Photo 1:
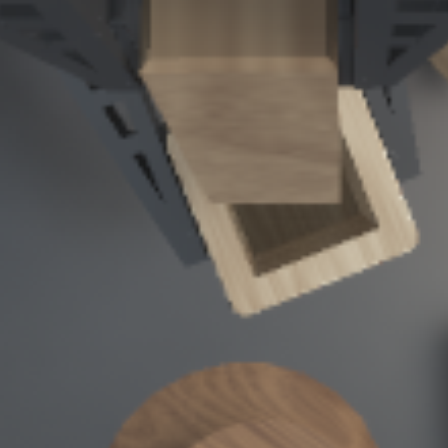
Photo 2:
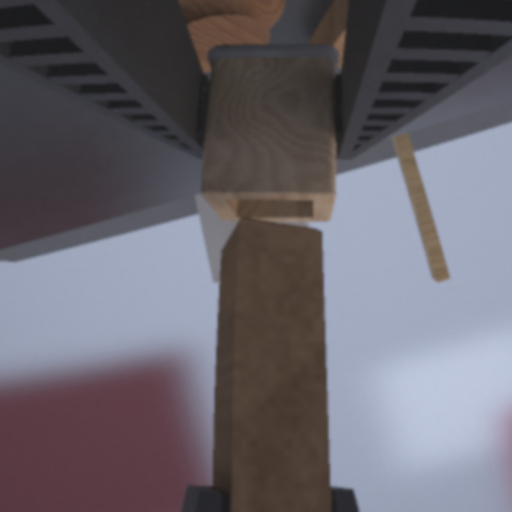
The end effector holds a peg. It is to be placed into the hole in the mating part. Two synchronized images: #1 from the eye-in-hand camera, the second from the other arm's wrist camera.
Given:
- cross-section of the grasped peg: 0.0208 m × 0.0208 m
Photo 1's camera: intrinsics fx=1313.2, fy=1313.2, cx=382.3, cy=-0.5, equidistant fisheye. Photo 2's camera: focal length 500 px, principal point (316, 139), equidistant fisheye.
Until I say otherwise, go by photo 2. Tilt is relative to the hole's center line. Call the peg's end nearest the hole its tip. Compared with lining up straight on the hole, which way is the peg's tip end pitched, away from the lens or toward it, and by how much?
Away from the lens, 14.5°
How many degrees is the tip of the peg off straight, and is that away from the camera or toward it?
14.5°, away from the camera
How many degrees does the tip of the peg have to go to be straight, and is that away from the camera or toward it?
14.5°, toward the camera
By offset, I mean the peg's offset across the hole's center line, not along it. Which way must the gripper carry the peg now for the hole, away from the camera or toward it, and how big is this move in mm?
Away from the camera, 8.9 mm.
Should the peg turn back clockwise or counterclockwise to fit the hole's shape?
counterclockwise
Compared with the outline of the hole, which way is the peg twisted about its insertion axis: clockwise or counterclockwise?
It's twisted clockwise.
